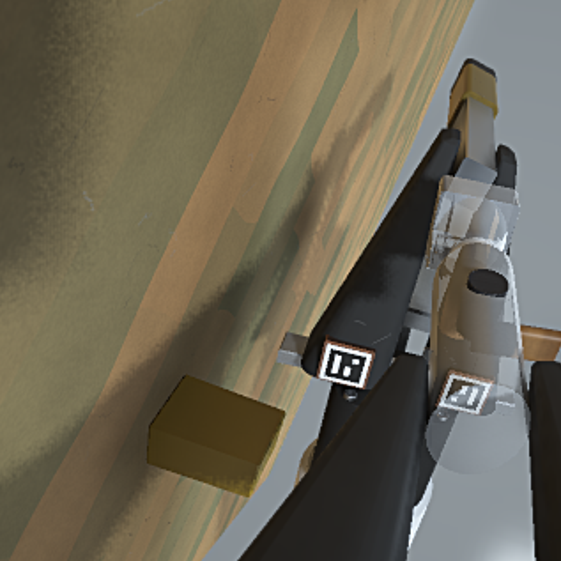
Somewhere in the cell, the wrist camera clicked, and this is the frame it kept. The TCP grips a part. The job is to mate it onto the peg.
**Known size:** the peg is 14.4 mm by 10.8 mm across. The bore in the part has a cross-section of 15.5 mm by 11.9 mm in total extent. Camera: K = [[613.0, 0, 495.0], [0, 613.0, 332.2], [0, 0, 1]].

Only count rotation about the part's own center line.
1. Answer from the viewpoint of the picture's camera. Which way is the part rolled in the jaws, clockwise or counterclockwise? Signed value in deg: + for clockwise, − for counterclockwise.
11.6
